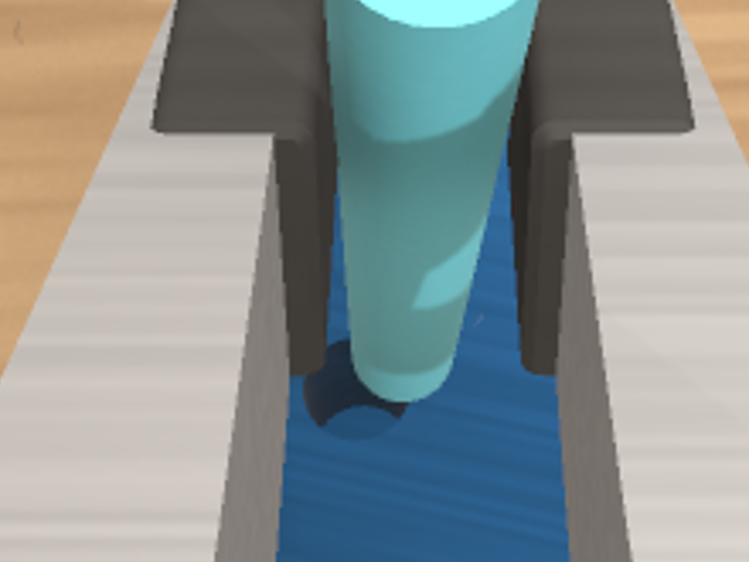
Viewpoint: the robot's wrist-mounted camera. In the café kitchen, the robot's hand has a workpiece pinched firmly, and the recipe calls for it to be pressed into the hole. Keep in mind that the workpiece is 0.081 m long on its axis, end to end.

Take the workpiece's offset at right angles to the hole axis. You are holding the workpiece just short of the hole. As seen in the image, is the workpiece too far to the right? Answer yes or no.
Yes
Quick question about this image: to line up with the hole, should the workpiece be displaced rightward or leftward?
It should be displaced leftward.
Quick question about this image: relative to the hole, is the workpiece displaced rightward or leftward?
It's displaced rightward.
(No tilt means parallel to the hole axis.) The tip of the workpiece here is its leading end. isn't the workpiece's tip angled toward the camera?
no
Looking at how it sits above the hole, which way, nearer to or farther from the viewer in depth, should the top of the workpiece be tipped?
Away from the viewer
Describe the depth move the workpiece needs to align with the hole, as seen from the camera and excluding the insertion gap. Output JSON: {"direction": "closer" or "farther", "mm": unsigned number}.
{"direction": "closer", "mm": 1.3}
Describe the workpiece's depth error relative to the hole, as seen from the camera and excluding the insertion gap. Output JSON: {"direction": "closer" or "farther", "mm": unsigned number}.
{"direction": "farther", "mm": 1.3}
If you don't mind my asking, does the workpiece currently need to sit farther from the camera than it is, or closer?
closer
